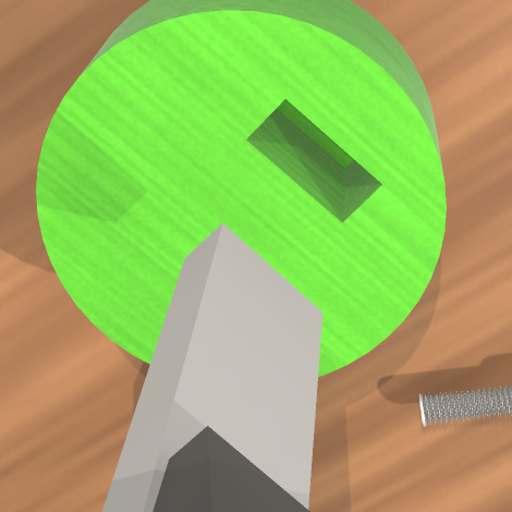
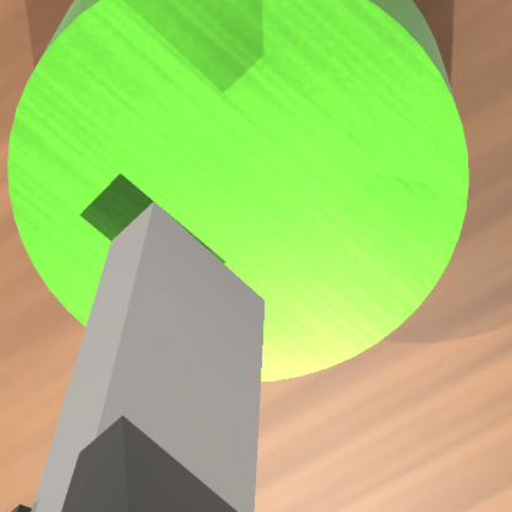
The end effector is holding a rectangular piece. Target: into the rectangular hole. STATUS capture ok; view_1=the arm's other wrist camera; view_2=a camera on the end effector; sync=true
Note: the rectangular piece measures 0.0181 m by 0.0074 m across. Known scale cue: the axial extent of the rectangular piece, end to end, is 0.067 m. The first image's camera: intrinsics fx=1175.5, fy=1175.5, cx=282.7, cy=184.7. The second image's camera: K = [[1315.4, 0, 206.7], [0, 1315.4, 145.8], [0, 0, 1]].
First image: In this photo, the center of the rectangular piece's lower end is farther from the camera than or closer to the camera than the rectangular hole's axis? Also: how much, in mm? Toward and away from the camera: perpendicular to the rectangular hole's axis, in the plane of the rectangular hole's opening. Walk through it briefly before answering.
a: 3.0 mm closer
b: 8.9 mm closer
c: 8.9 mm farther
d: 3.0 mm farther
The first image: tip at (254, 285), rectangular hole at (314, 162)
The second image: tip at (188, 271), rectangular hole at (153, 238)
Let g be the gap along the axis, d the offset away from the first image's camera, and s the offset to the right in the first image
s ≈ -5.6 mm
In the first image it looks 17.0 mm out along the axis: 0.37 g + 0.93 d + 0.04 s = 17.0
In the second image it looks 2.8 mm out along the axis: 0.46 g - 0.89 d + 0.07 s = 2.8
Solving: g = 24.2 mm, d = 8.9 mm
=> c
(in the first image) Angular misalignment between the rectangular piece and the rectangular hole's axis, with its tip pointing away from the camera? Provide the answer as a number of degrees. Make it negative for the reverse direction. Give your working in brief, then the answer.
If it were straight, the rectangular piece would be seen about 28° from end-on
It's seen about 28° from end-on
Its back end leans 28 - 28 = 0°
=> 0
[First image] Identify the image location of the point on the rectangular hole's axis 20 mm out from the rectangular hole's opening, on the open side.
(308, 217)
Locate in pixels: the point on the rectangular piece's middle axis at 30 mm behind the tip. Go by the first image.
(229, 414)
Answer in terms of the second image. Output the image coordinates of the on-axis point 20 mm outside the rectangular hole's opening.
(136, 311)
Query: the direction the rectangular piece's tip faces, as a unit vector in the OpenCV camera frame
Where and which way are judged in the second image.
[0.07, -0.38, 0.92]
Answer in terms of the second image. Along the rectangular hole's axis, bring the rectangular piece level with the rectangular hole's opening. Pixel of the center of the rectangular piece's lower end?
(202, 186)
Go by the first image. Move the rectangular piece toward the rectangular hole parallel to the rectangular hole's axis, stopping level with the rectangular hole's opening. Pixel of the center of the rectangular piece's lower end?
(268, 211)
